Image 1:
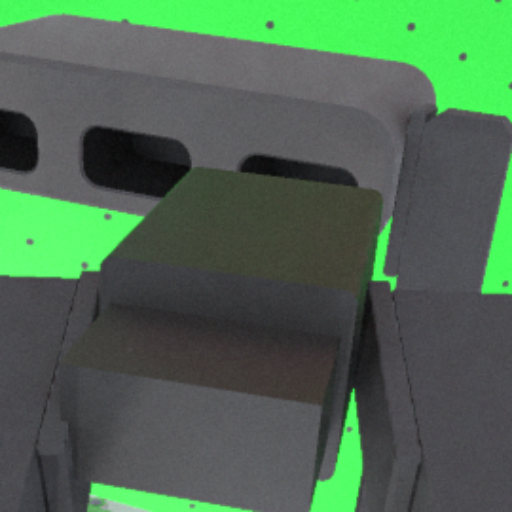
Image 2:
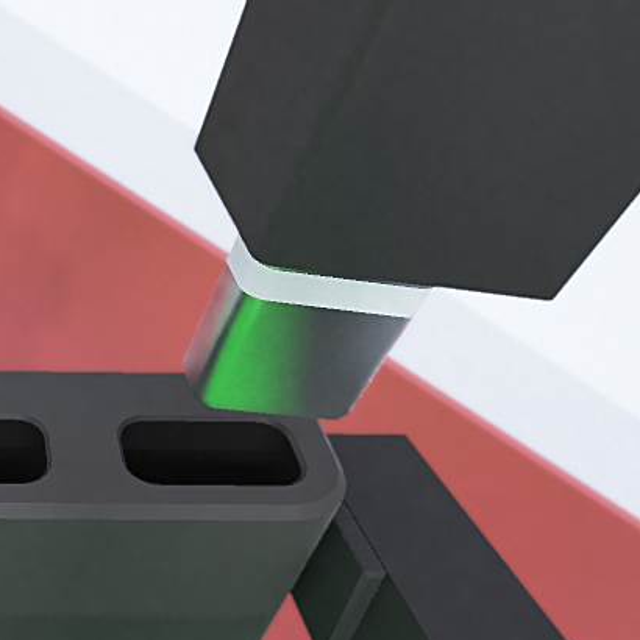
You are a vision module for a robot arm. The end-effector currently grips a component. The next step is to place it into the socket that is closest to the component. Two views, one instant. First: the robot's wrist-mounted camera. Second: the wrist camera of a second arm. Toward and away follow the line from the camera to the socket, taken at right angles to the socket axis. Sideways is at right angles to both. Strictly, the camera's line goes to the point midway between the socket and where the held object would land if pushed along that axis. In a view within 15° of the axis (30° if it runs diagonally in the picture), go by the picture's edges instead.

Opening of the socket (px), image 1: [295, 193]
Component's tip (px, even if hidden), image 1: [301, 212]
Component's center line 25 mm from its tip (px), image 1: [267, 279]
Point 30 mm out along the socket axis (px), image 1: [224, 265]
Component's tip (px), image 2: [262, 390]
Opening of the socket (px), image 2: [210, 449]
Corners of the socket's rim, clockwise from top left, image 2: [117, 417], [282, 419], [310, 483], [130, 481]
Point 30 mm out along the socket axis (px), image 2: [311, 165]
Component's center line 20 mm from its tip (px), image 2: [371, 192]
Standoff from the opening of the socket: 7.8 mm
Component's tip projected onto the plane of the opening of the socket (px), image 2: [240, 448]
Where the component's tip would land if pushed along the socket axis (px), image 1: [316, 196]

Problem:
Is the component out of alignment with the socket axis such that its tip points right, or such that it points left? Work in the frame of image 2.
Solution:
Left

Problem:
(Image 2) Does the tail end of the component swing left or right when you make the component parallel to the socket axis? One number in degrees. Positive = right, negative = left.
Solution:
-6

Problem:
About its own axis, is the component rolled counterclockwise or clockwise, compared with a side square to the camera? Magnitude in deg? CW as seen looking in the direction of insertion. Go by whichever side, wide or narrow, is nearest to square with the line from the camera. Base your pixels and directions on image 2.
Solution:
Counterclockwise, 33°

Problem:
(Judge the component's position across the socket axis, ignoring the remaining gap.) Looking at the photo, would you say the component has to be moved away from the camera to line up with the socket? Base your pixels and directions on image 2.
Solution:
No

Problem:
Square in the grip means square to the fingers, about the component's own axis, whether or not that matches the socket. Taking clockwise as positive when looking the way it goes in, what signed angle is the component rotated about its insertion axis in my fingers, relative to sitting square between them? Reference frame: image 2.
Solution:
2°

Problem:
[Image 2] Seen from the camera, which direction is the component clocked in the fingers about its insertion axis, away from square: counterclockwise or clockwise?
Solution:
clockwise

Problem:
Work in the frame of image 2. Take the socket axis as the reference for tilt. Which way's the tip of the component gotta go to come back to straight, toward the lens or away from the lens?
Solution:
Away

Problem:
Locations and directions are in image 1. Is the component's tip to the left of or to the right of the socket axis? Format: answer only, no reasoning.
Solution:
Right
